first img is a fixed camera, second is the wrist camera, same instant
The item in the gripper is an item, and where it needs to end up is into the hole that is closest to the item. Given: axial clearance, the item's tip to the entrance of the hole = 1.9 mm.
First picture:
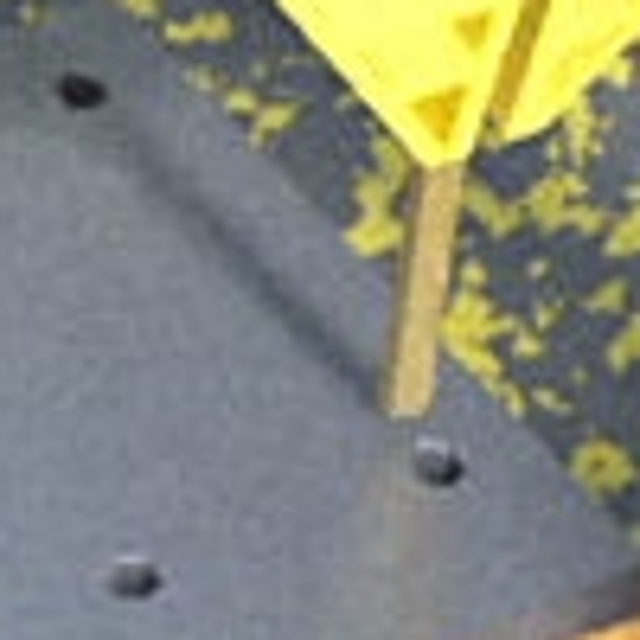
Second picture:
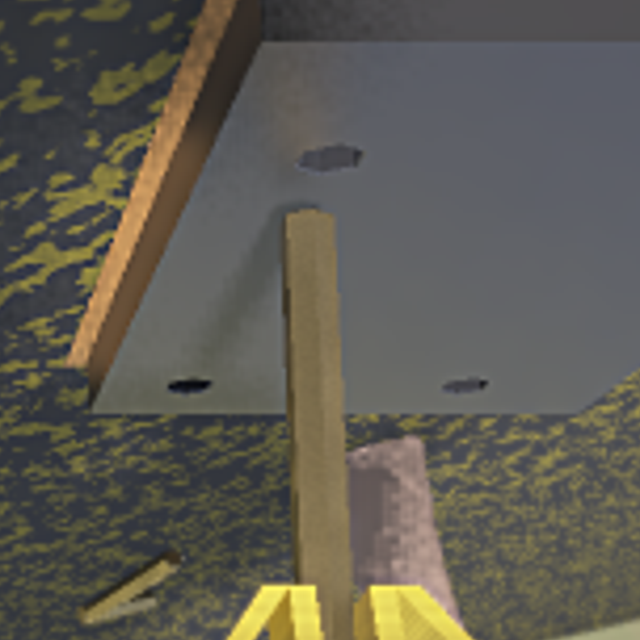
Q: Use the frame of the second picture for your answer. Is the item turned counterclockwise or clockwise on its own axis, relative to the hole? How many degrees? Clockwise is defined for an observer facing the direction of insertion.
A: Can't tell exactly from this view: somewhere between 10° clockwise and 22° counterclockwise. I'd look again from closer, or from another side.

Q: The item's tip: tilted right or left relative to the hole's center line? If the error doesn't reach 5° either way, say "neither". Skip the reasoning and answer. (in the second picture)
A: neither

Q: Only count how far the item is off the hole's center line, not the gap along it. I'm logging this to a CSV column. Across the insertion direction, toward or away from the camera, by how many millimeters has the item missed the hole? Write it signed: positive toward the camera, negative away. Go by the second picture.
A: -5.0

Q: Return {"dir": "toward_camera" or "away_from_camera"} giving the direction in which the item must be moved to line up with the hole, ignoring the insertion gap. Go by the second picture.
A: {"dir": "toward_camera"}
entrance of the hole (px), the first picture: (435, 465)
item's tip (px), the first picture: (402, 402)
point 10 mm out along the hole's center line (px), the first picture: (448, 365)
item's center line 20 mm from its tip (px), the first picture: (433, 195)
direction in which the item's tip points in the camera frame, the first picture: [-0.19, 0.70, 0.69]
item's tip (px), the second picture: (306, 217)
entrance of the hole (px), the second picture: (330, 160)
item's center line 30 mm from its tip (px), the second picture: (324, 623)
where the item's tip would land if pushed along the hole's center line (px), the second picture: (304, 193)
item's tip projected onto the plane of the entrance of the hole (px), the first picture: (399, 421)

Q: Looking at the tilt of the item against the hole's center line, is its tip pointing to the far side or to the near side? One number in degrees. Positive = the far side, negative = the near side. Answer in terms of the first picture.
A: -1
